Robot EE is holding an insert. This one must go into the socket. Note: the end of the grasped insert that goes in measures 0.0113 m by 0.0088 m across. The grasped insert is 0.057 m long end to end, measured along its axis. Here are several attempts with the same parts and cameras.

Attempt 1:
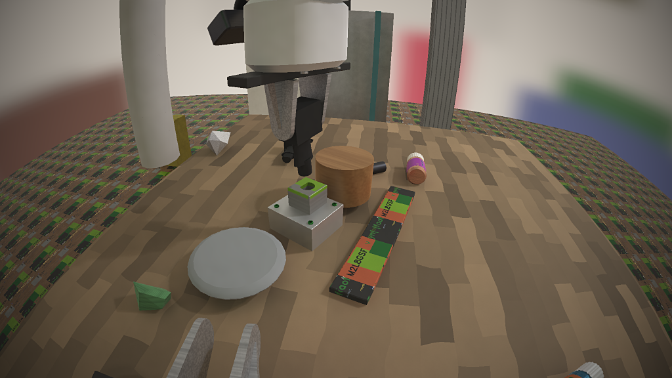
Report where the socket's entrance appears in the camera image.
[307, 186]

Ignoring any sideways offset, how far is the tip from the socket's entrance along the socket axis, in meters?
0.0122 m

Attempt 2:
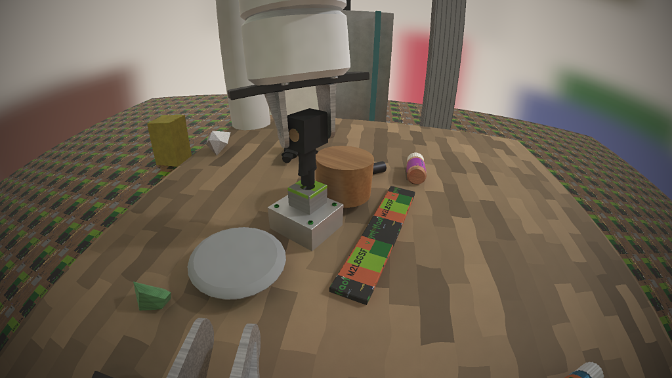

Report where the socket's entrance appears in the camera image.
[307, 186]

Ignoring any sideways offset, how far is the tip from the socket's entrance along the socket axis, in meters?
0.0027 m

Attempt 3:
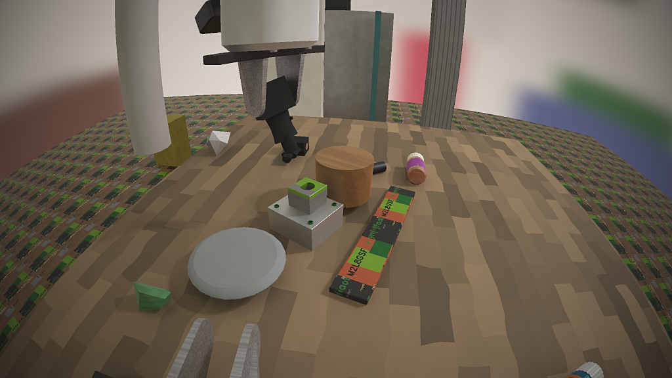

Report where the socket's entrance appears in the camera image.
[307, 186]

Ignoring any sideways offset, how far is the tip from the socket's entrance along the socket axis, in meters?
0.0273 m

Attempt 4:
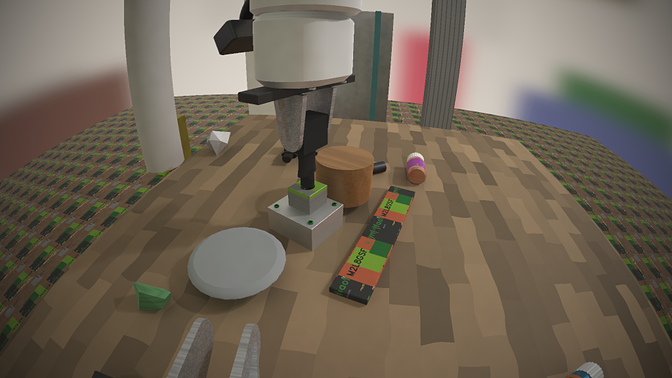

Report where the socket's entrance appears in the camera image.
[307, 186]

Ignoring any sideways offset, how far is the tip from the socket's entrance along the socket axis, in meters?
0.0014 m
